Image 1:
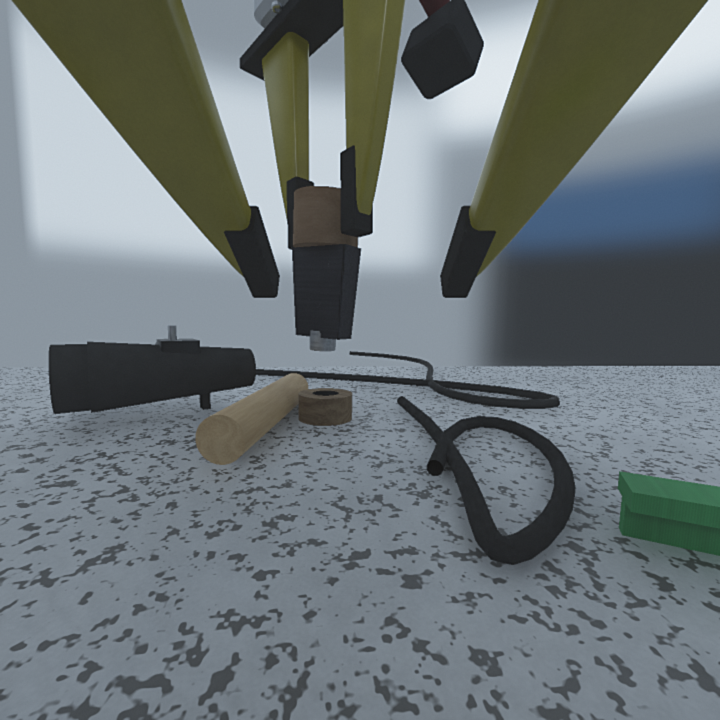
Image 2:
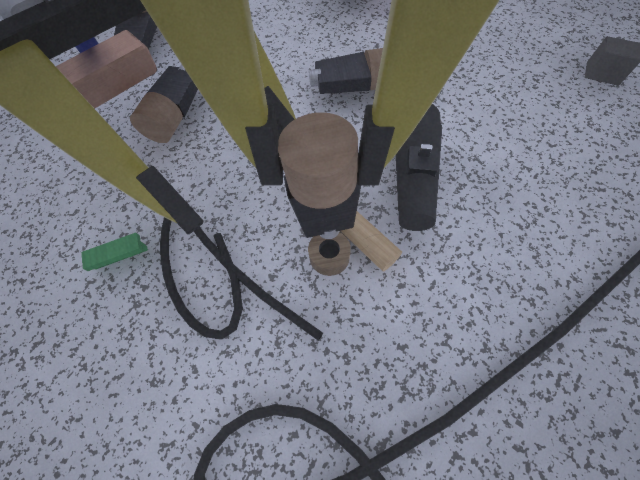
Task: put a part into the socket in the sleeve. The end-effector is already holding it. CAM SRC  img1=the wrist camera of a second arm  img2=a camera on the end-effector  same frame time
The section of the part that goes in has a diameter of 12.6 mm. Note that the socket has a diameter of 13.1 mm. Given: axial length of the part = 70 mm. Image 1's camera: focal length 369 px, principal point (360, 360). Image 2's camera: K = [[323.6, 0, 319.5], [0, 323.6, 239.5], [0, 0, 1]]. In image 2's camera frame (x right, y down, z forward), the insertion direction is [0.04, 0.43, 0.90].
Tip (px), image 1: (322, 349)
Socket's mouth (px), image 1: (325, 393)
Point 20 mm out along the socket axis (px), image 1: (326, 352)
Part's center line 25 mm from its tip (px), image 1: (324, 297)
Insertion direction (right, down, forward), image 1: [-0.02, 0.99, 0.11]
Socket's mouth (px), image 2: (329, 248)
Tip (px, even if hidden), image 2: (328, 229)
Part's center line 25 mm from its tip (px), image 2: (325, 206)
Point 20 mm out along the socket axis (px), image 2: (328, 234)
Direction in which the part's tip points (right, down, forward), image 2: [0.08, 0.43, 0.90]
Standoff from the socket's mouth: 21.3 mm
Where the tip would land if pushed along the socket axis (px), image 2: (329, 245)
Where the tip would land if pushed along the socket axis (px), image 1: (322, 393)

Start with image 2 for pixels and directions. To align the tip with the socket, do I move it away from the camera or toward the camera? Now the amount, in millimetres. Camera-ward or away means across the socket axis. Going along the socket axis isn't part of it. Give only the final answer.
Toward, 2.2 mm

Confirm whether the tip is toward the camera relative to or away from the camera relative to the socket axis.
Away

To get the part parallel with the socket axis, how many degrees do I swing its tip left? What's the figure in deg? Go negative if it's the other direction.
+2.4

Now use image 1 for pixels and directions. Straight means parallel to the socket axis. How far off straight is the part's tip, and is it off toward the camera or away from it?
2.0°, away from the camera
